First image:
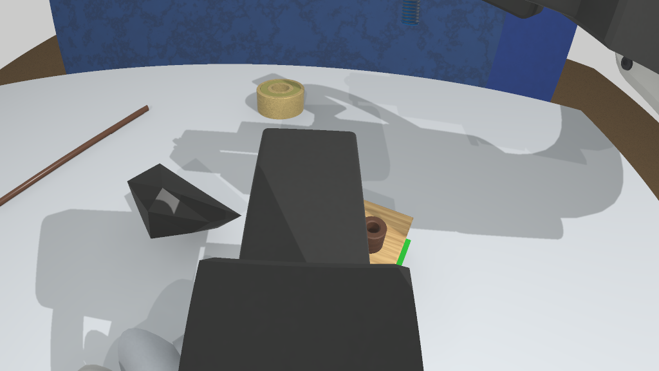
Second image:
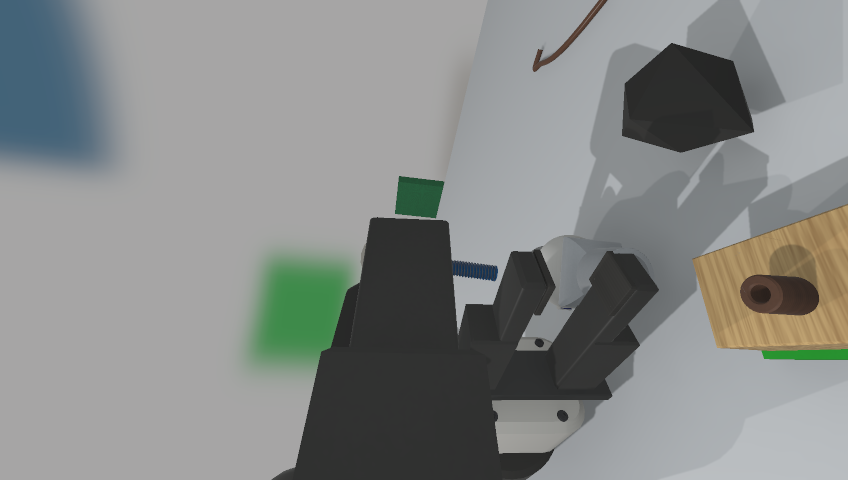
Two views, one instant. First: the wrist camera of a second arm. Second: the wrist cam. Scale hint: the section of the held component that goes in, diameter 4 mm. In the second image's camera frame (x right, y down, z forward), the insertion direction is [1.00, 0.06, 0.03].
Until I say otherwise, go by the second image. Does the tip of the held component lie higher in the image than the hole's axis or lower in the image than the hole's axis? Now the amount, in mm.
higher, 1 mm
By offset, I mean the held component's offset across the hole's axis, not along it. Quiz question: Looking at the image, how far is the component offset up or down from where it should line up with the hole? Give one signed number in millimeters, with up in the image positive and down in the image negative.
+1 mm
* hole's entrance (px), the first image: (373, 226)
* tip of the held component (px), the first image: (409, 23)
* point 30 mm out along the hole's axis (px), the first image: (387, 159)
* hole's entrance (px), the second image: (758, 293)
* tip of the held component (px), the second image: (495, 273)
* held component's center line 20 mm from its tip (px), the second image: (413, 262)
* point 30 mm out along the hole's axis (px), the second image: (642, 286)
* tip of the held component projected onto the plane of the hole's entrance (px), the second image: (763, 289)
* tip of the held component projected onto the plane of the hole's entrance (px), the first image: (372, 222)
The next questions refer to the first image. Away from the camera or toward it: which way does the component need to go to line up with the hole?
toward
